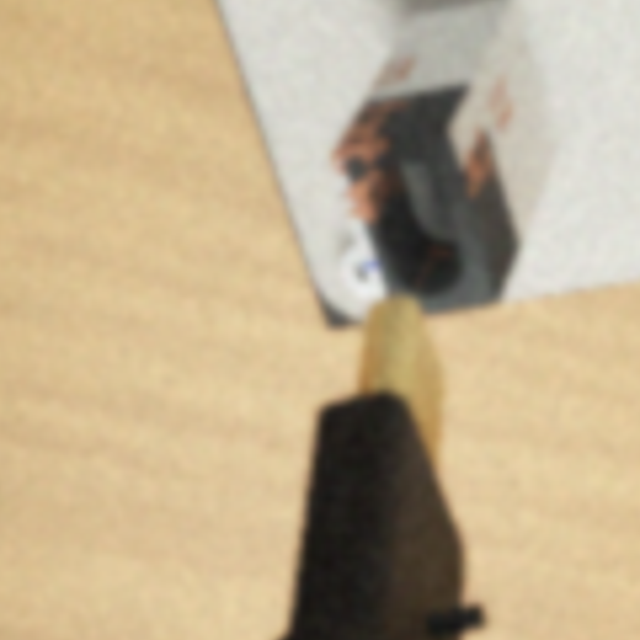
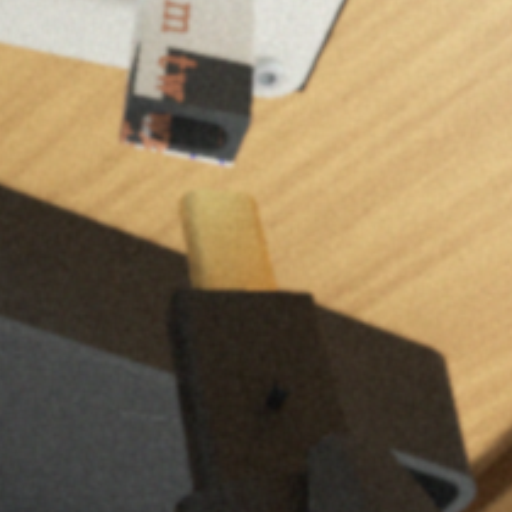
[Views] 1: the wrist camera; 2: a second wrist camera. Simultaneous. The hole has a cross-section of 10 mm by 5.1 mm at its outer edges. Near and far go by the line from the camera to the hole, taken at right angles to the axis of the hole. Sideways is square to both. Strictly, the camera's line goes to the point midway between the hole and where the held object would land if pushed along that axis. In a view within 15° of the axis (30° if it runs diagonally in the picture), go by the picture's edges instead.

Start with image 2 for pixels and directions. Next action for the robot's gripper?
Tilt the gripped part's back end 12° to the left and 4° further from the camera, pivoting on its tip. Shift the gripped part 4 mm to the left and 1 mm nearer to the camera. Then guide it straight in.
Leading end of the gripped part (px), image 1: [405, 344]
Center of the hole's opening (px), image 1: [415, 230]
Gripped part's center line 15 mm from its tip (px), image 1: [392, 497]
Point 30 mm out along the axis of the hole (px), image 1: [301, 461]
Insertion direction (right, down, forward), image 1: [0.09, -0.43, 0.90]
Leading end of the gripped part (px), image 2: [216, 201]
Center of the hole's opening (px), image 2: [184, 133]
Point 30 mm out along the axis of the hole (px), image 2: [163, 371]
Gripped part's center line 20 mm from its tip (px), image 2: [250, 357]
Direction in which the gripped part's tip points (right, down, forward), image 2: [-0.15, -0.76, 0.63]
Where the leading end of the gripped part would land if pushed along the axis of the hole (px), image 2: [220, 140]
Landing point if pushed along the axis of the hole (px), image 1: [432, 285]
